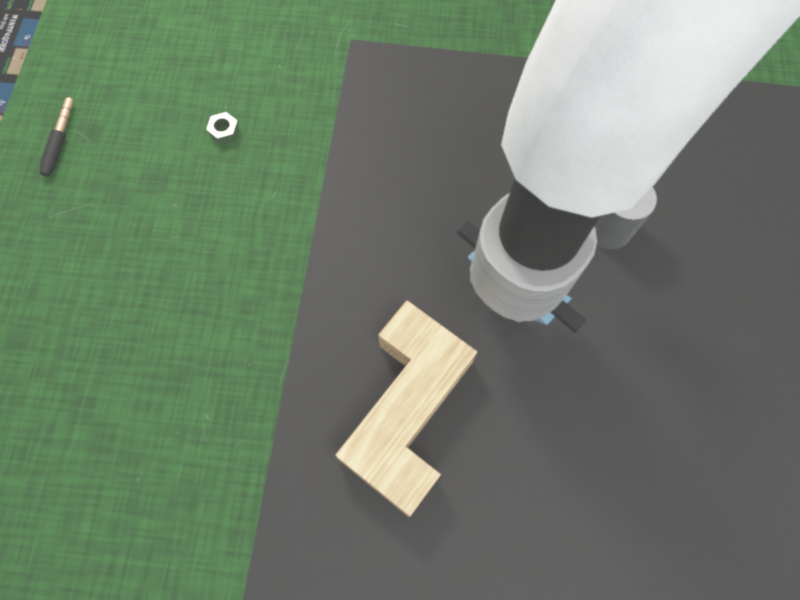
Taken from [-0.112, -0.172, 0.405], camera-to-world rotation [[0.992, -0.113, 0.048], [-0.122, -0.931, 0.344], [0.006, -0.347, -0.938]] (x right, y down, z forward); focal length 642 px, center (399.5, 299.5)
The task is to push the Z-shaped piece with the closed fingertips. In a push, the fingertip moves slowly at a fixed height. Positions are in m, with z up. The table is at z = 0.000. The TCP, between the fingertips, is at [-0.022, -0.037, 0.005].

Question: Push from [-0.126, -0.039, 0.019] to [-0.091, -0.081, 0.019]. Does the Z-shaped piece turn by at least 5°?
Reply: Yes.
